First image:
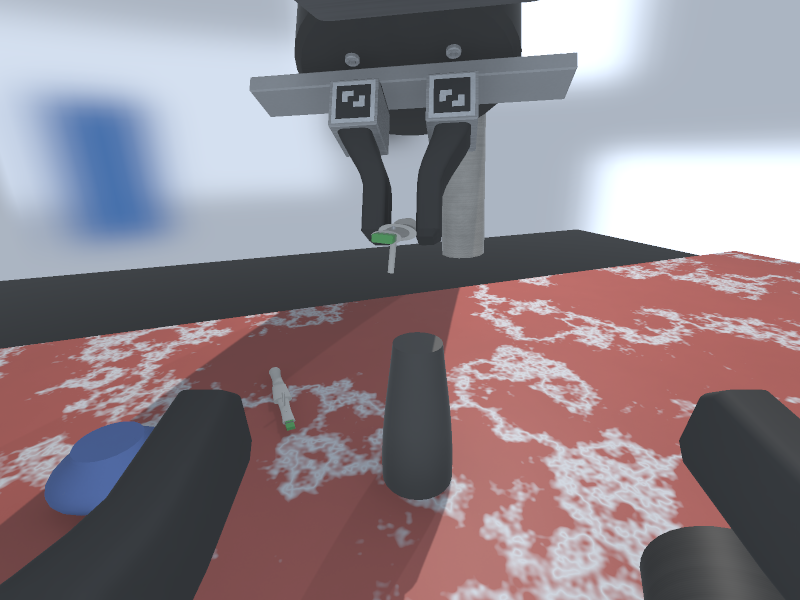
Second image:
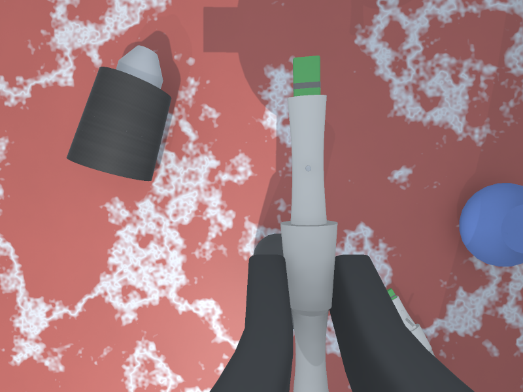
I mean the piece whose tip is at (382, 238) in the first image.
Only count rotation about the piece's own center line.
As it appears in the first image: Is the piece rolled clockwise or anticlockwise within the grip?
Clockwise
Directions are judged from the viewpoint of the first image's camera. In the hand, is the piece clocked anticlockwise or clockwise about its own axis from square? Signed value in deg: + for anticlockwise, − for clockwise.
-7
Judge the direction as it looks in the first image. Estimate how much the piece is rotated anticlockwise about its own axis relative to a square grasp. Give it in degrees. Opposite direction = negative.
-7
